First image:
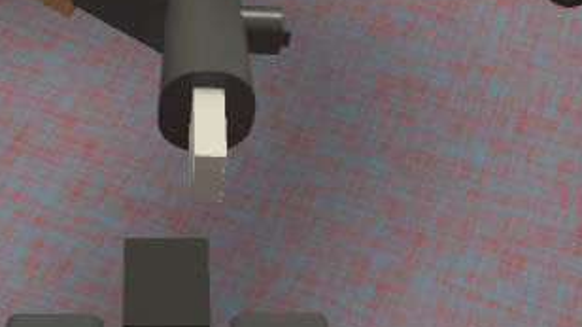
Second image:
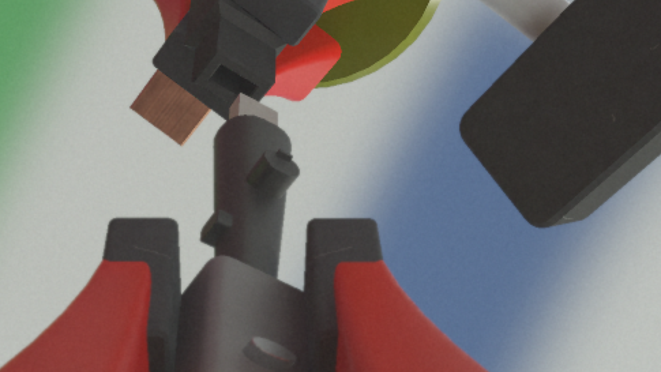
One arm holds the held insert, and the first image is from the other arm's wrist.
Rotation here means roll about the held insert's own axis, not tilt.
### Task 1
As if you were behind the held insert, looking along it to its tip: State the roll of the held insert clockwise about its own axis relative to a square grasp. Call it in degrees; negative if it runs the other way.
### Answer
30.7
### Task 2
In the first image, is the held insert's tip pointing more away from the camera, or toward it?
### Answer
toward
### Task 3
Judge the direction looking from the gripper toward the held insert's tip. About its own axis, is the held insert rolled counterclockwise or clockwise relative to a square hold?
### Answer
clockwise
